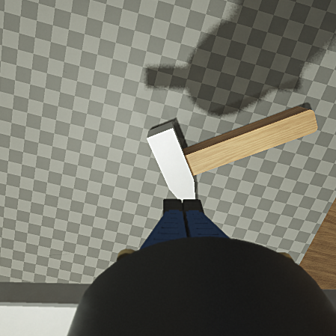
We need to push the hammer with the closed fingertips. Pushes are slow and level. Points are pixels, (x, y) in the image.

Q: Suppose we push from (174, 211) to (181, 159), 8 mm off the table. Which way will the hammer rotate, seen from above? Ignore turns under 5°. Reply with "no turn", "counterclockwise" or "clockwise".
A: counterclockwise
